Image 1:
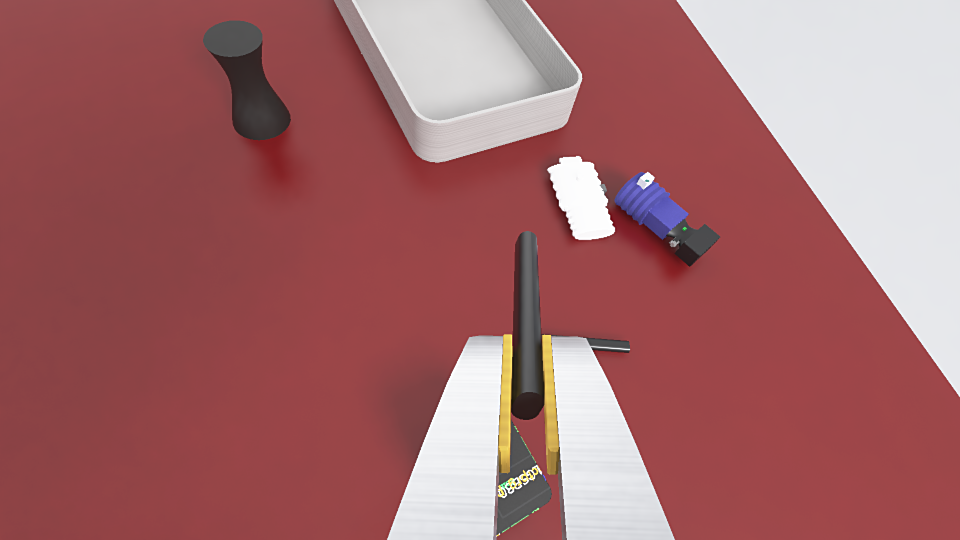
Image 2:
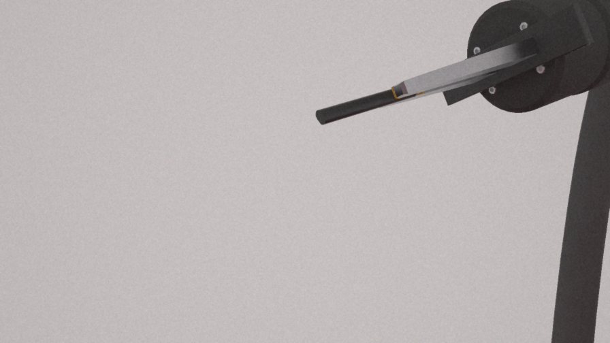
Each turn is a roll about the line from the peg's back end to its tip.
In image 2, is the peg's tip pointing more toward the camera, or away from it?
Toward
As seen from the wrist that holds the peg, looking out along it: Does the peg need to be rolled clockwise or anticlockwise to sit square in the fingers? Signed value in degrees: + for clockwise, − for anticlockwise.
-22
